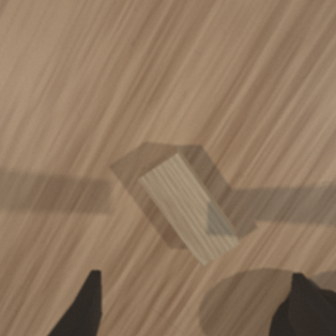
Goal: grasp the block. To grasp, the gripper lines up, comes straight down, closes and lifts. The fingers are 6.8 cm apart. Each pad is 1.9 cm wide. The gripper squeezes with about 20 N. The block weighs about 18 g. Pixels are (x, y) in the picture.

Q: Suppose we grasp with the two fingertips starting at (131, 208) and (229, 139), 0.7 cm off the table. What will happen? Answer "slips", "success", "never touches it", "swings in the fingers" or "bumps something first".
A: success
